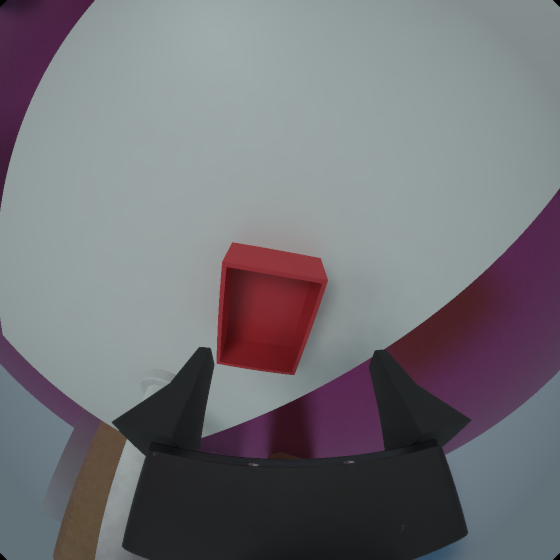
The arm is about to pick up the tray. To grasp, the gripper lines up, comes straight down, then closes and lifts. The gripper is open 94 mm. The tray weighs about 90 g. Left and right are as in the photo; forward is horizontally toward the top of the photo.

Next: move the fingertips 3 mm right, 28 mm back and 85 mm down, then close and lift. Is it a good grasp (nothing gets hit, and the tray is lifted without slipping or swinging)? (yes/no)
yes

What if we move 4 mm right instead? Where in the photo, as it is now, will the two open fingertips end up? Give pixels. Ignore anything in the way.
(219, 356) and (377, 357)

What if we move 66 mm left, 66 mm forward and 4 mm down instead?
(89, 251) and (253, 250)

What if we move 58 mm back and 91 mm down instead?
(242, 329) and (334, 331)

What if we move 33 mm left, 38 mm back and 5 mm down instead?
(180, 383) and (310, 391)
